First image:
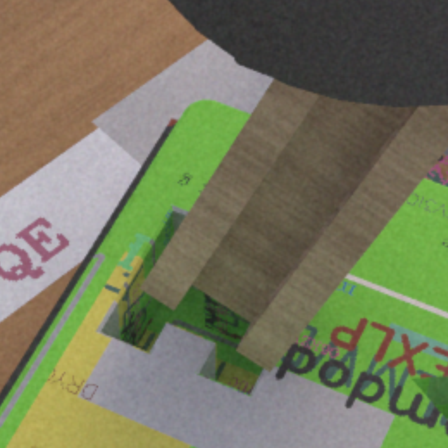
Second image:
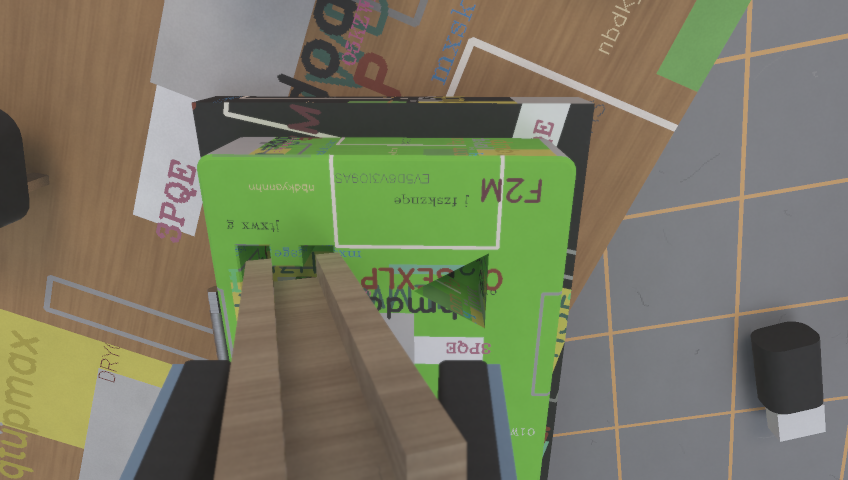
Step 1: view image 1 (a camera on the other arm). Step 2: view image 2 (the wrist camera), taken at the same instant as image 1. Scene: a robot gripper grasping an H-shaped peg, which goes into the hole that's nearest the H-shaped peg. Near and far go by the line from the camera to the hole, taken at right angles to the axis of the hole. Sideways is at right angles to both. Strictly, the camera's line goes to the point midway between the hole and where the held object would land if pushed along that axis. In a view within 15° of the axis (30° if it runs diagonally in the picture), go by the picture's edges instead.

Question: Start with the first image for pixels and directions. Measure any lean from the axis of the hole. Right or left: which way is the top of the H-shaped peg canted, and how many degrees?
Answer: Right, 21 degrees
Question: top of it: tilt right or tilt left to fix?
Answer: left
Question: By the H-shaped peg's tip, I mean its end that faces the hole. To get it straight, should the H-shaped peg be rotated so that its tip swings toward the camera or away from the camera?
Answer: Away from the camera
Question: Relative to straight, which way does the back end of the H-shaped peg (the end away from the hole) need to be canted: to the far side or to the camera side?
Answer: Camera side
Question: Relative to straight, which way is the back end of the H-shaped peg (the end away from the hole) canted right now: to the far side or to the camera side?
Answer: Far side
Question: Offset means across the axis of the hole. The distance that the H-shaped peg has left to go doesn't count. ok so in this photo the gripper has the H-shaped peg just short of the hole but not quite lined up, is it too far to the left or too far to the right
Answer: too far to the right
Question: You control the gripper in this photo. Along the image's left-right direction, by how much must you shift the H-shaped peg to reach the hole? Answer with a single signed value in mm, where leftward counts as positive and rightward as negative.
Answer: +4.6 mm
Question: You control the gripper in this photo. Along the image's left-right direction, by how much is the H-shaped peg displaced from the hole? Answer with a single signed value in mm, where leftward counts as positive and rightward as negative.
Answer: -4.6 mm
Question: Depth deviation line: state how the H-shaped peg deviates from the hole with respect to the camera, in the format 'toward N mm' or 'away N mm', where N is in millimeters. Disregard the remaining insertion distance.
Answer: toward 1.2 mm
